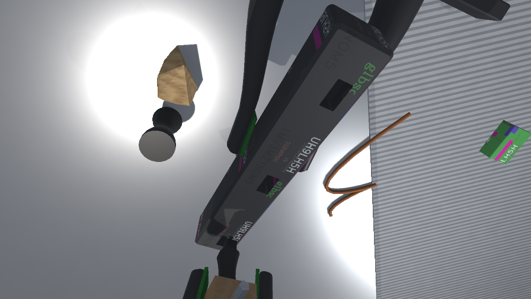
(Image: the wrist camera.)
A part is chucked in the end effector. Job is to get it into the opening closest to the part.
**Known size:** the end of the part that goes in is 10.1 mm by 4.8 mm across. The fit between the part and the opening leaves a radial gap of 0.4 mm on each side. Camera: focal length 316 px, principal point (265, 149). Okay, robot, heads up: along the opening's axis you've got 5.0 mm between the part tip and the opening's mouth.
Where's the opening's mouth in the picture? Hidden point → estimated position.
(224, 240)

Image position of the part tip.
(228, 245)

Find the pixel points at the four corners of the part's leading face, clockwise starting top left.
(227, 238), (236, 240), (229, 252), (221, 250)

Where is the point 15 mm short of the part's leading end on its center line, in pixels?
(227, 272)

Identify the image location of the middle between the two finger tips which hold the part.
(232, 275)

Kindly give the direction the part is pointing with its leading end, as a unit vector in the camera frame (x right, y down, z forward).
[-0.05, -0.55, 0.83]

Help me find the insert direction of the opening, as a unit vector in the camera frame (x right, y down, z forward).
[0.02, -0.68, 0.74]

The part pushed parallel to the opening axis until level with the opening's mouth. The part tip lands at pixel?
(229, 236)

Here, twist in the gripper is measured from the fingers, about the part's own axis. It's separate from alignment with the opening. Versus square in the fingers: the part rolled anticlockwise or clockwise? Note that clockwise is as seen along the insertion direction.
clockwise

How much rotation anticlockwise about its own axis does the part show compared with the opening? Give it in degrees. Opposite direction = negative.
2.9

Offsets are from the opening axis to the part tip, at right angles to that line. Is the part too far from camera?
No

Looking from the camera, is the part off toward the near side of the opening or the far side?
Near side

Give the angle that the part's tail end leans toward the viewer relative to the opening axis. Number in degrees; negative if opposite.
9.8

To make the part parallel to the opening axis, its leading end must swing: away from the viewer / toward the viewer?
toward

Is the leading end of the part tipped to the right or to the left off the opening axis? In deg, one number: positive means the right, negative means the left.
-2.6

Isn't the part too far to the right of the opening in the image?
Yes

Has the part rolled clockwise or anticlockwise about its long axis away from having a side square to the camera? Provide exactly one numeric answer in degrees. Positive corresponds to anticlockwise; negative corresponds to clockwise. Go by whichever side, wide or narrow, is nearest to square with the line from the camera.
-17.3
